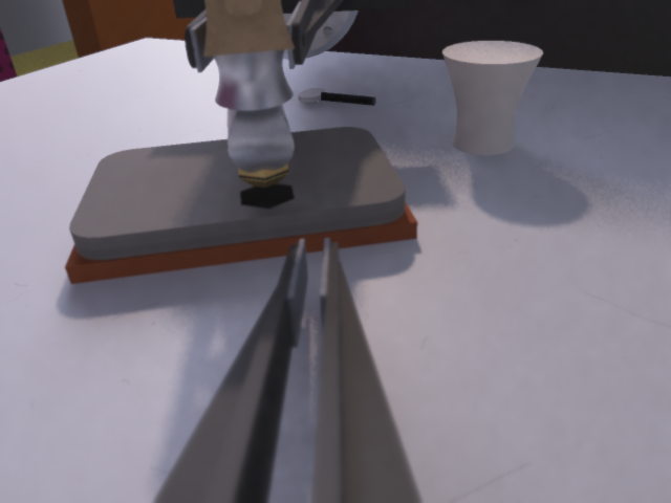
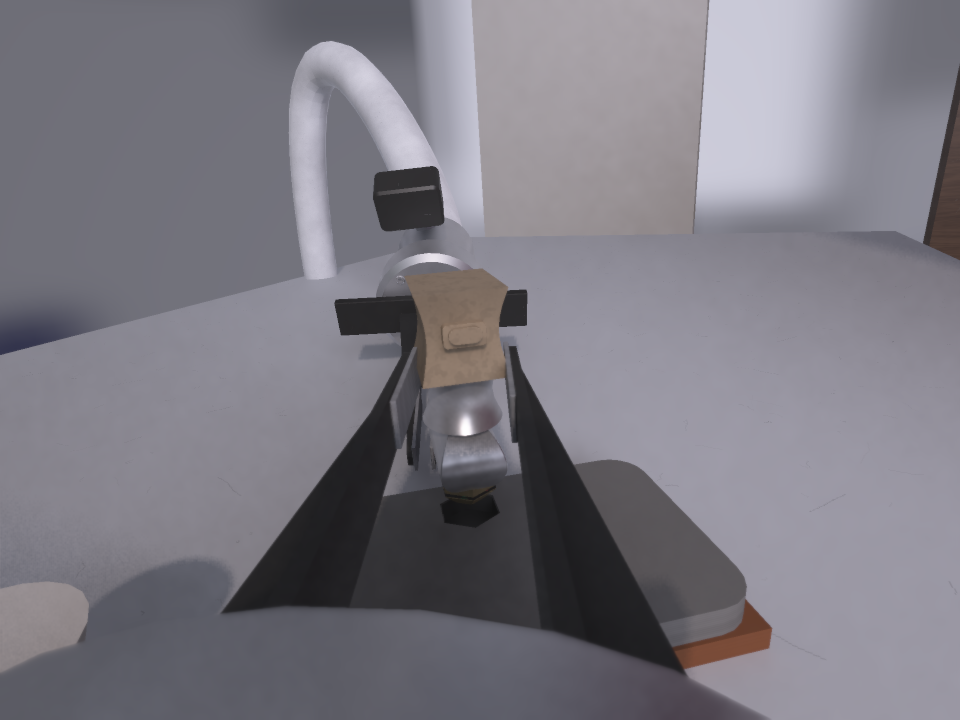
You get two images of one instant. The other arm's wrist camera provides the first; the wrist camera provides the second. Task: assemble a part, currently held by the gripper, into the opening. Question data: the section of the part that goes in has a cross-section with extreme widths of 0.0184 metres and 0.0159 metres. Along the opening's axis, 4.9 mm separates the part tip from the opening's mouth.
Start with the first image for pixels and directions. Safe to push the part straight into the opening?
Yes. It's lined up and straight, so slide it straight in.
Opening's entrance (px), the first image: (266, 194)
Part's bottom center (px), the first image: (264, 181)
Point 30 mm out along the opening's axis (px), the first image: (256, 108)
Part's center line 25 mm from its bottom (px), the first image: (255, 107)
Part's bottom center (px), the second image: (469, 496)
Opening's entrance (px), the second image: (469, 508)
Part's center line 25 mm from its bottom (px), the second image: (463, 425)
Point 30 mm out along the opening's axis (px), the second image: (462, 424)
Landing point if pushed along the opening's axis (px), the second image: (470, 509)
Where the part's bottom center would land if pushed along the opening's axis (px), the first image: (266, 194)
